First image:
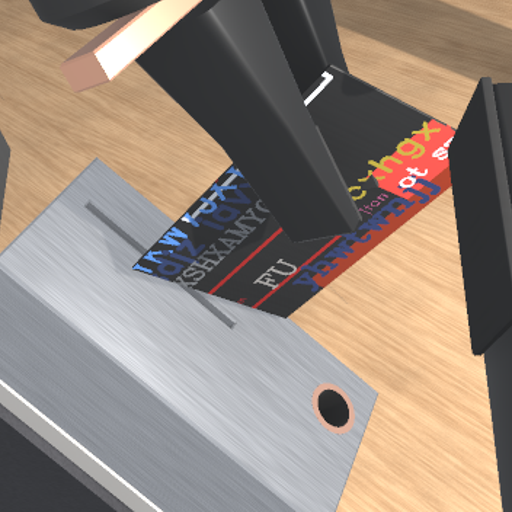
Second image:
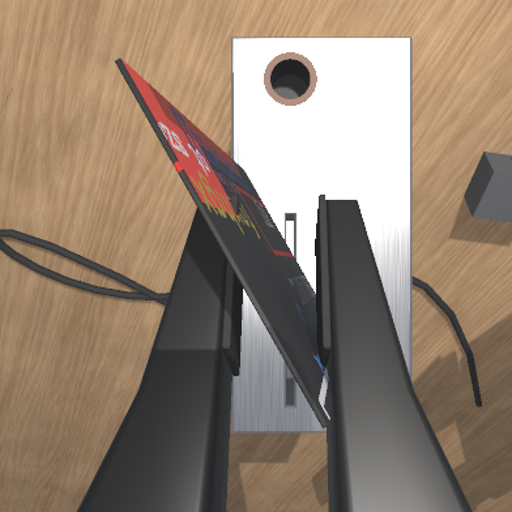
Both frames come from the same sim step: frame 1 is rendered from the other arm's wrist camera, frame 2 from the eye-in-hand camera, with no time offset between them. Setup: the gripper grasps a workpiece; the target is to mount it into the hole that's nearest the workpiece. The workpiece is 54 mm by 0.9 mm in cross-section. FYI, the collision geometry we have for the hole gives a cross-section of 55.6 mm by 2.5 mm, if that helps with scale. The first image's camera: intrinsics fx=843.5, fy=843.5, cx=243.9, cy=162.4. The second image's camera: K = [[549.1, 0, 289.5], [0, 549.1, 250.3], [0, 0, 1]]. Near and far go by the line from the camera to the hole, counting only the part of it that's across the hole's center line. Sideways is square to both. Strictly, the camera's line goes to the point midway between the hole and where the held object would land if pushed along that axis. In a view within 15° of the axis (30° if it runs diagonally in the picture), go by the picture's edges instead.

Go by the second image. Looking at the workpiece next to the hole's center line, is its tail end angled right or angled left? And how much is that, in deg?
6 deg left
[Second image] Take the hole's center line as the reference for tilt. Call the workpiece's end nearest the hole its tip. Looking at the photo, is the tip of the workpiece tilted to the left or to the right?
To the right.
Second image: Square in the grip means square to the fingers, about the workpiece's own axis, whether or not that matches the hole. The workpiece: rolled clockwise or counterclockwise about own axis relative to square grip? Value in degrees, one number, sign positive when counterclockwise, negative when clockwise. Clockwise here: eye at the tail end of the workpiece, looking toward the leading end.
30
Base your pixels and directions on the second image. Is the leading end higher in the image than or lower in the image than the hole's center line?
higher
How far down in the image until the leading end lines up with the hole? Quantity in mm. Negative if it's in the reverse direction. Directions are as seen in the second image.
16.8
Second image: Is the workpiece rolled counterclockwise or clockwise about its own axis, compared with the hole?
counterclockwise
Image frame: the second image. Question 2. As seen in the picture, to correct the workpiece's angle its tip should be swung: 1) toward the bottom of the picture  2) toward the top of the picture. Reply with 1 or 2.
2
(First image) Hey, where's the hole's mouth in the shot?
x=161, y=264
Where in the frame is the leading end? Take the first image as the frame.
x=212, y=294
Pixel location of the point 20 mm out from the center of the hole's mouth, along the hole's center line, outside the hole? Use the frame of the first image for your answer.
x=194, y=230
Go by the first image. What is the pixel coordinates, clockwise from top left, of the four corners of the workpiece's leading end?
x=136, y=268, x=281, y=315, x=281, y=317, x=136, y=271
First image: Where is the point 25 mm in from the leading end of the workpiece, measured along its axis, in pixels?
x=263, y=248
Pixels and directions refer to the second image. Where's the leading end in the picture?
x=290, y=252
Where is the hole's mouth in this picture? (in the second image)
x=290, y=310
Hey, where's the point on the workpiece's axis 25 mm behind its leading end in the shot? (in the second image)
x=279, y=250
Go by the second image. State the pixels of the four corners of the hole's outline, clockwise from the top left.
x=286, y=214, x=294, y=214, x=294, y=406, x=286, y=406
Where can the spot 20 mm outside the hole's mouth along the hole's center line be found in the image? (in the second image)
x=290, y=319
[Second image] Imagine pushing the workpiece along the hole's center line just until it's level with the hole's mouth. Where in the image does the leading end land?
x=290, y=252
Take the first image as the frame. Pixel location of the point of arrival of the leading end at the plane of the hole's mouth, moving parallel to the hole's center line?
x=205, y=301
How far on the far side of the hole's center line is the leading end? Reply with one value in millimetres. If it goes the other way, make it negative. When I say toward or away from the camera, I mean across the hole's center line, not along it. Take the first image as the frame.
2.4
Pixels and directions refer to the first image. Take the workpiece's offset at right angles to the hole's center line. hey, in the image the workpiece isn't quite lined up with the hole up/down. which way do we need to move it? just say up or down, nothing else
up
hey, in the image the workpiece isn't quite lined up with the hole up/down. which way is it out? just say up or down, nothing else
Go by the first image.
down
